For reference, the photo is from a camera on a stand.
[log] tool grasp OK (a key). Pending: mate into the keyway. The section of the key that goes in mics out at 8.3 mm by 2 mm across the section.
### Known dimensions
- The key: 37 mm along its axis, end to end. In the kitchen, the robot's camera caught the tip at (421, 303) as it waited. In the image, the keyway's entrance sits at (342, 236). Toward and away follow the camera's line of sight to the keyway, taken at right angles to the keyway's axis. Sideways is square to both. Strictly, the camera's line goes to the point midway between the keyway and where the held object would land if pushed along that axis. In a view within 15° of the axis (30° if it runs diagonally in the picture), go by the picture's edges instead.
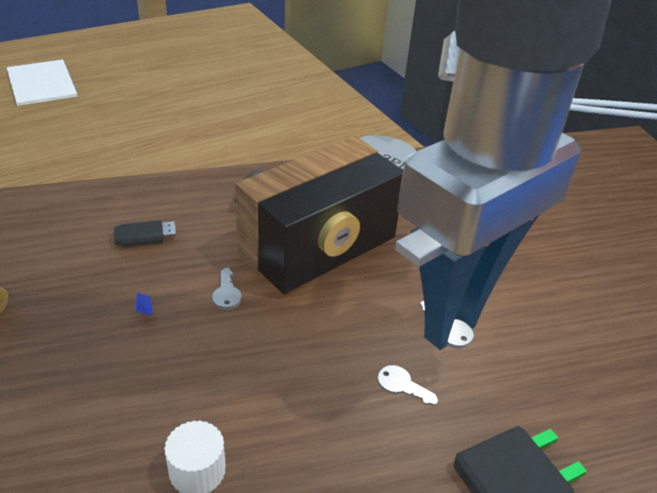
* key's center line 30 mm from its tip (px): (458, 336)
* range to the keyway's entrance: 43.9 cm
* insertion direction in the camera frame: [-0.63, -0.53, 0.56]
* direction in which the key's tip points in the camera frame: [-0.61, -0.57, 0.55]
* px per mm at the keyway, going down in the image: 1.6
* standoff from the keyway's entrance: 73.0 mm
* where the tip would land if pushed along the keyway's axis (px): (341, 237)
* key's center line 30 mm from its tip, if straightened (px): (460, 334)
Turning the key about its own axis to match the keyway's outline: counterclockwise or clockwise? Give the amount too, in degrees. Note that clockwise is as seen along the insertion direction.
Hard to tell from this view: probably between 28° clockwise and 5° counterclockwise. A closer look or another angle would help.
